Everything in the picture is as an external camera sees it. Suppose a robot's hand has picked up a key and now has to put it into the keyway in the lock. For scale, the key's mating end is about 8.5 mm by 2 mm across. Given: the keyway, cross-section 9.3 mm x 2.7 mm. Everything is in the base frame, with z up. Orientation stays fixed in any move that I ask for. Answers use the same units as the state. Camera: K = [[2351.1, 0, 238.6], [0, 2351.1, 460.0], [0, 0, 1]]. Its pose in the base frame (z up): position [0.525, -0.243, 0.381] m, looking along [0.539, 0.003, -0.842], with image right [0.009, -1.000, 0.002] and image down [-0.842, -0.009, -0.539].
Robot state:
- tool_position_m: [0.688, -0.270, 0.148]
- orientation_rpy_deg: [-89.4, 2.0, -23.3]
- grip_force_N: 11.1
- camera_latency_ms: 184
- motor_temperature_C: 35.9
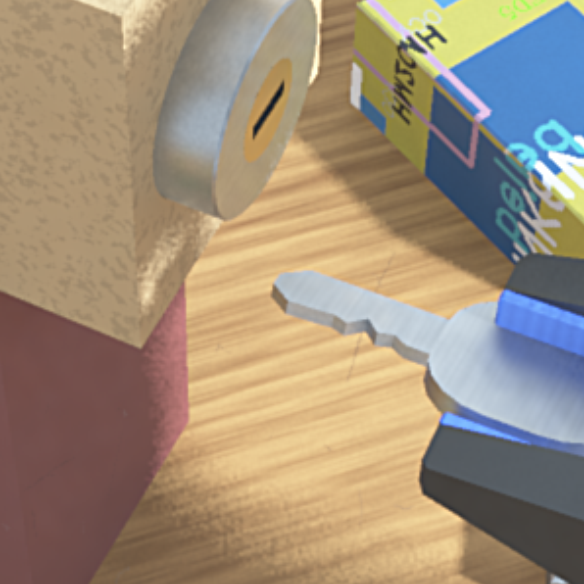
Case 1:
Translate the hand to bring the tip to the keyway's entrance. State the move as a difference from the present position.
[0.030, 0.001, -0.001]
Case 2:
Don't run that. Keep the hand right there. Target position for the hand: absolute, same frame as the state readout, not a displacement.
[0.688, -0.270, 0.148]
